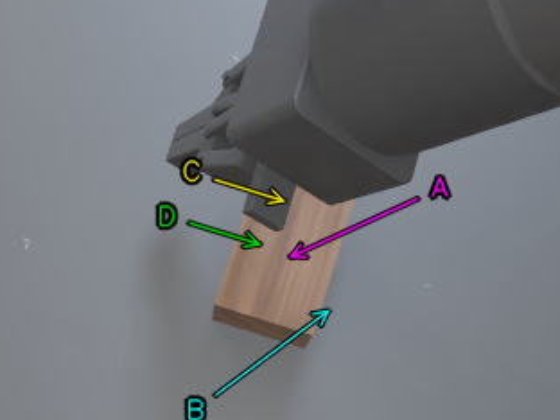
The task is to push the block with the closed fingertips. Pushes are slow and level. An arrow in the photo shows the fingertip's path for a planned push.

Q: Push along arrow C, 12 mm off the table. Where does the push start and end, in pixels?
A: From (214, 179) to (283, 200)

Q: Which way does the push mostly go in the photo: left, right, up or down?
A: right

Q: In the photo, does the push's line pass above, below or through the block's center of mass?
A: Above it

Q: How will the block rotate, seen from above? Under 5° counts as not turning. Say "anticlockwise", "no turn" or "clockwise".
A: clockwise
